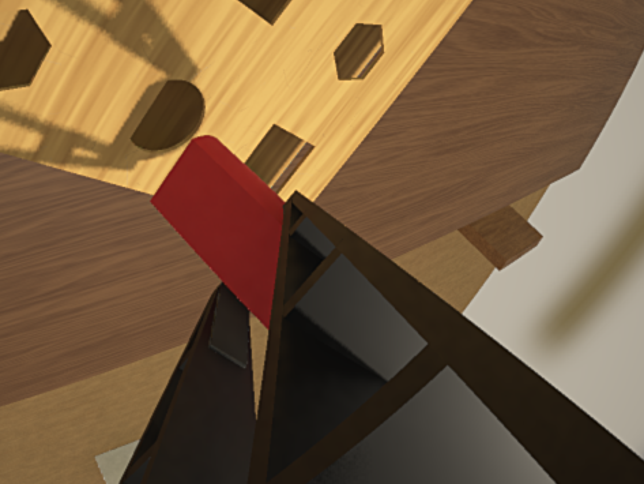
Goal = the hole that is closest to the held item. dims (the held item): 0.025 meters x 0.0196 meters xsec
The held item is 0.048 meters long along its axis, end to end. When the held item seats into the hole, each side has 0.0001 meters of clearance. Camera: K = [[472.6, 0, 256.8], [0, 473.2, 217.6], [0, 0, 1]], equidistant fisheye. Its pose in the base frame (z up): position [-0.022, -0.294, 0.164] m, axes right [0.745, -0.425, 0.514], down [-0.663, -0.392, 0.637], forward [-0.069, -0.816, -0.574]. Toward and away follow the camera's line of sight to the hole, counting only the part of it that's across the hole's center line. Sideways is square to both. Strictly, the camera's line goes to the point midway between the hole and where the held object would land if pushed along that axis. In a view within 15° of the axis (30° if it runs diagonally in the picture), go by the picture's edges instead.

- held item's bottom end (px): (186, 172)
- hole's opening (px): (167, 117)
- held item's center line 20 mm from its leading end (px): (234, 221)
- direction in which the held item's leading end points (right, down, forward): [-0.67, -0.66, 0.33]
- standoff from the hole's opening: 21 mm
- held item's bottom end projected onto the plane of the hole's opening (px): (157, 133)
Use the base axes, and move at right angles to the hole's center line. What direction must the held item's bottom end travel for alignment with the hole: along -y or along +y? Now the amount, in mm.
2 mm +y
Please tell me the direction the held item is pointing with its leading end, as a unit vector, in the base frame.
[-0.09, 0.28, -0.96]
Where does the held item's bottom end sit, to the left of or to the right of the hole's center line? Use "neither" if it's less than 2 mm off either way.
left
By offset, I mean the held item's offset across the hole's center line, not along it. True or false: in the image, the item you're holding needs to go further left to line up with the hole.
False
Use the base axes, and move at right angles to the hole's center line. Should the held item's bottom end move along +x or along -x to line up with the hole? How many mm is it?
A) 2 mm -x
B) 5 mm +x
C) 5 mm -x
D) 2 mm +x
B
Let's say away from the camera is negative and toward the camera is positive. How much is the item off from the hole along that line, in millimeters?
-3 mm
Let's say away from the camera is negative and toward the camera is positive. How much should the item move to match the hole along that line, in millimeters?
+3 mm
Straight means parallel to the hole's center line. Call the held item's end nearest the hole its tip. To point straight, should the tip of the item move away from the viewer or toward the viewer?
away
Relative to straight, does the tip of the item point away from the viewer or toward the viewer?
toward
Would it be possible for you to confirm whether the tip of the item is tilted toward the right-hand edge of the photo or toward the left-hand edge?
It is tilted toward the left-hand edge.
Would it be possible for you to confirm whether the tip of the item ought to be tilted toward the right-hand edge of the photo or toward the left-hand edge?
It ought to be tilted toward the right-hand edge.
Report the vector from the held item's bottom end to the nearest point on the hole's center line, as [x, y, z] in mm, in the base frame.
[5.3, 2.0, 0.0]
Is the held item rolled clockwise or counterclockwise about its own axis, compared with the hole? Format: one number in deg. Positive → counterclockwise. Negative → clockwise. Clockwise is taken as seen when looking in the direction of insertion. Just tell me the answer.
0
